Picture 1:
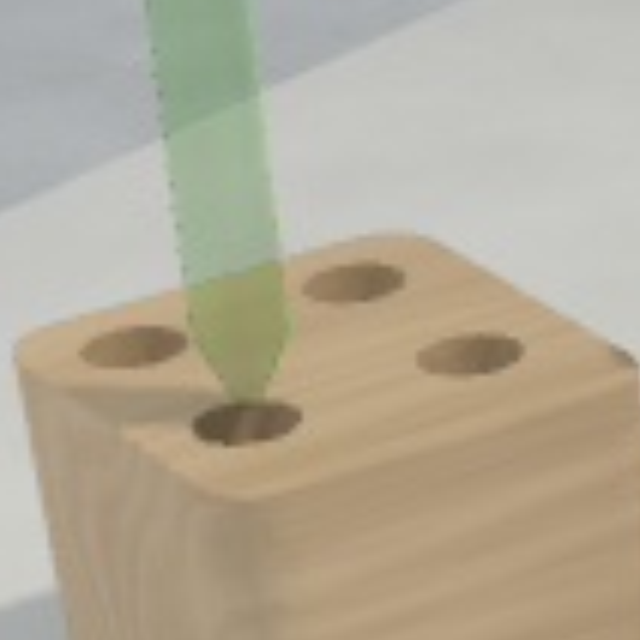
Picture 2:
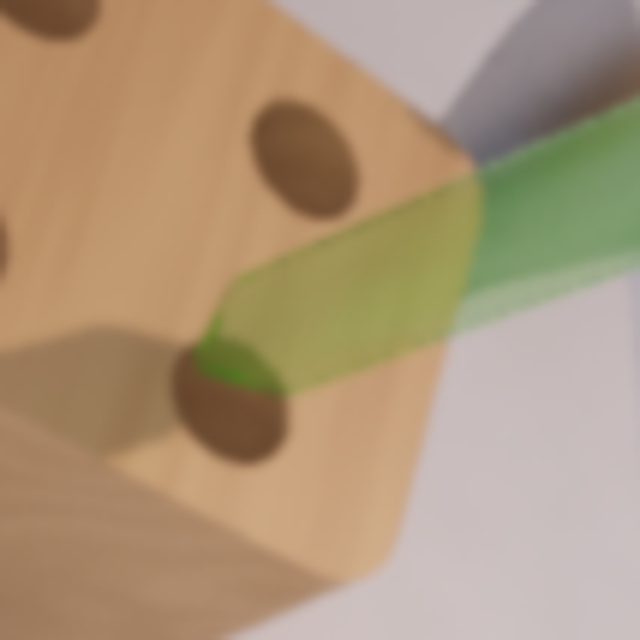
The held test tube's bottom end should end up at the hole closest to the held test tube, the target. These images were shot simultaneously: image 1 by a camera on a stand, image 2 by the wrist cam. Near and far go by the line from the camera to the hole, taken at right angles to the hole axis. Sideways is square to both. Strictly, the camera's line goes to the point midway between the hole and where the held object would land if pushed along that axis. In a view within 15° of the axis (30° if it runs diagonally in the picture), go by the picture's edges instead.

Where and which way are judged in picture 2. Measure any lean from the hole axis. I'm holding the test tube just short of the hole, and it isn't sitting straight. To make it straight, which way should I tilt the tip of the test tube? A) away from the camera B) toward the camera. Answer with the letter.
A

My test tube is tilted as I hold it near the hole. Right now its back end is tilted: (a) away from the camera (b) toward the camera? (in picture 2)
a

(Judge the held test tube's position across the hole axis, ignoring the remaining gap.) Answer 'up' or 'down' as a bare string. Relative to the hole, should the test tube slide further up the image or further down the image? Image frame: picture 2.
down

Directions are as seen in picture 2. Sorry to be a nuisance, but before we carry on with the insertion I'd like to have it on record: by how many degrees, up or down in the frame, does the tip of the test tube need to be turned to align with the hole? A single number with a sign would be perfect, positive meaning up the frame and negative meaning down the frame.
-7°
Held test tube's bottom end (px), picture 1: [249, 404]
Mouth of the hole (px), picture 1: [246, 422]
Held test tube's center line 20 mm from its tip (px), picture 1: [227, 237]
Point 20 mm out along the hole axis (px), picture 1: [216, 244]
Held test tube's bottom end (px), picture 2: [205, 359]
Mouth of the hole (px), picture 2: [232, 400]
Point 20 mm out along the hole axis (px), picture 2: [358, 320]
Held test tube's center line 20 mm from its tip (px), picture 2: [356, 299]
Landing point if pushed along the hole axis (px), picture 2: [204, 361]
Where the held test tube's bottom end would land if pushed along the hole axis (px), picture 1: [249, 407]
